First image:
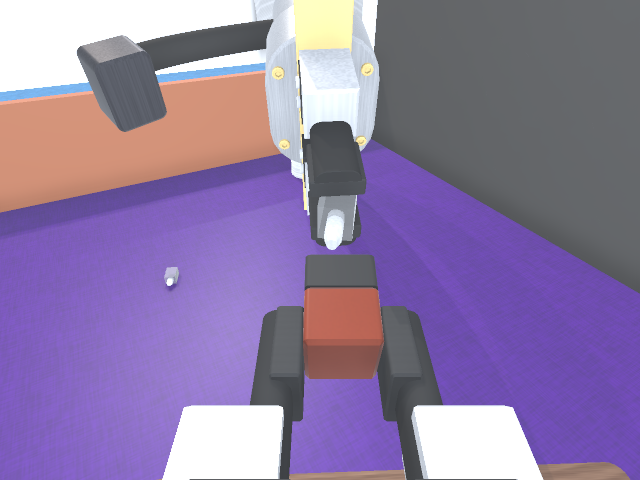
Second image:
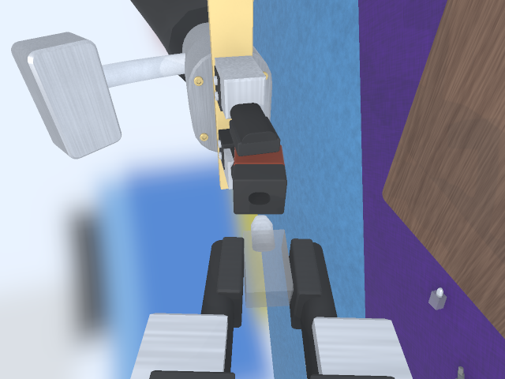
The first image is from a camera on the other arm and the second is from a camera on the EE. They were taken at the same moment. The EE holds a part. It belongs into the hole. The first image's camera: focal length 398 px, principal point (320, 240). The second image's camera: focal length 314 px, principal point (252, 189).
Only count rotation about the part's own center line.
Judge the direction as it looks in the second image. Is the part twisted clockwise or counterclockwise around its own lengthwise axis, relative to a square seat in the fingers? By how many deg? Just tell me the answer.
0°
